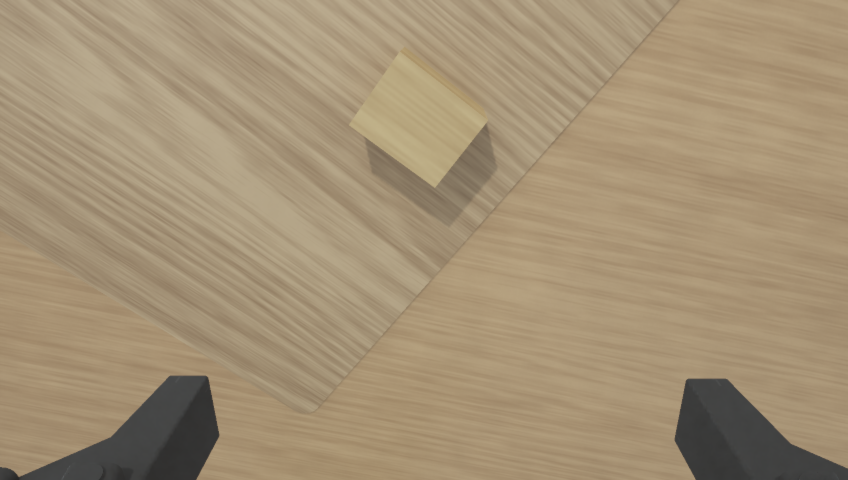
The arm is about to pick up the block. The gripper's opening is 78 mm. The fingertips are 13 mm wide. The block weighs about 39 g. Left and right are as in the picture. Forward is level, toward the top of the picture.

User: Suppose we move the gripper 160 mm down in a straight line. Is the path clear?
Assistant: Yes.
